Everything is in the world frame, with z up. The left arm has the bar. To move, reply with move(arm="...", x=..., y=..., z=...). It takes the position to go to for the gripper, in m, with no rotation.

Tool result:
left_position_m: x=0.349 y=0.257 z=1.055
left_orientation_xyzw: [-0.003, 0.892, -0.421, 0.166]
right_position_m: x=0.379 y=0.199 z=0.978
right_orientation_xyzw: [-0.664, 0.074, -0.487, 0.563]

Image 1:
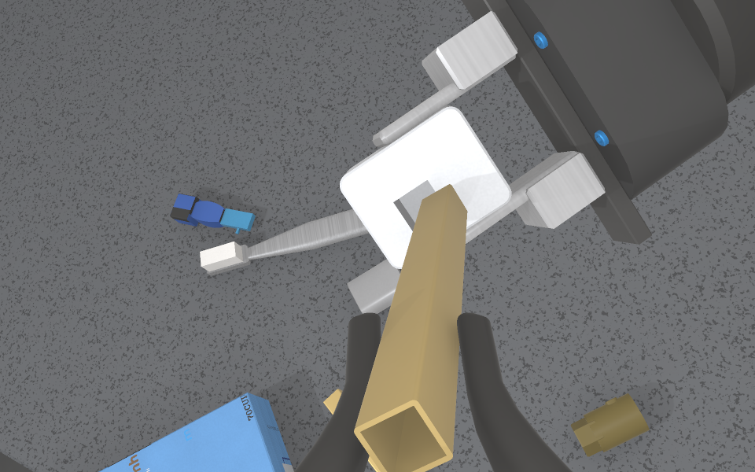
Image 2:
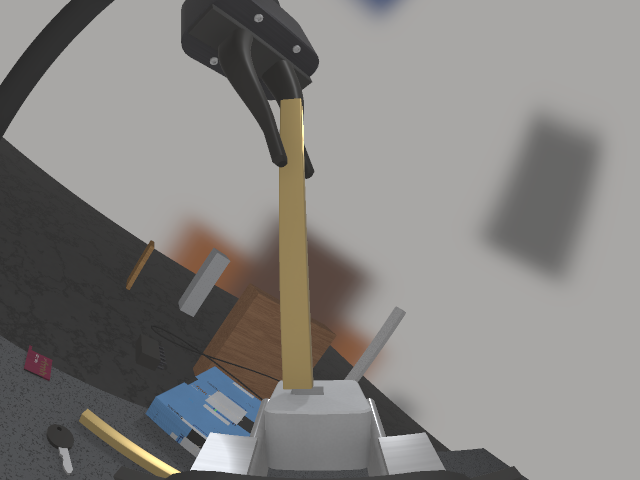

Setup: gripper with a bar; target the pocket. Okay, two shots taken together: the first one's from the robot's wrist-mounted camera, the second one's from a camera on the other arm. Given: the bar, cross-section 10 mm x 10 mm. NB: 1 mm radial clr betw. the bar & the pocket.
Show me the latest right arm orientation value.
[-0.664, 0.074, -0.487, 0.563]
